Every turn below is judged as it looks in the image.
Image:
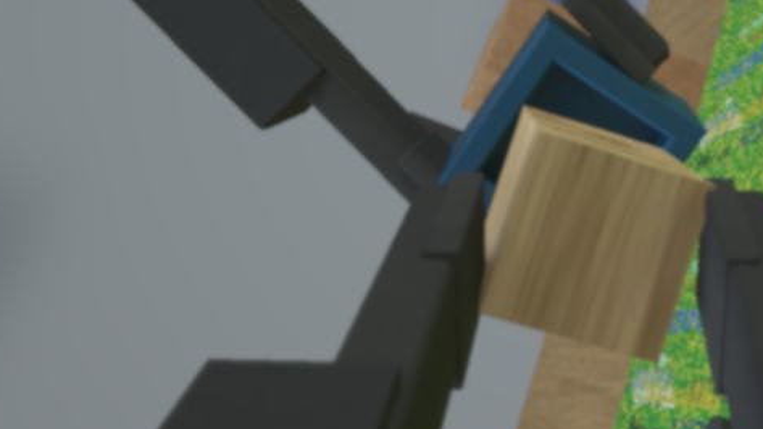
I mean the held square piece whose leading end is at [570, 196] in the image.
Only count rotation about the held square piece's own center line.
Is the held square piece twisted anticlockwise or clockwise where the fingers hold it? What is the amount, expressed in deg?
17° clockwise

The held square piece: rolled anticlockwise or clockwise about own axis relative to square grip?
clockwise
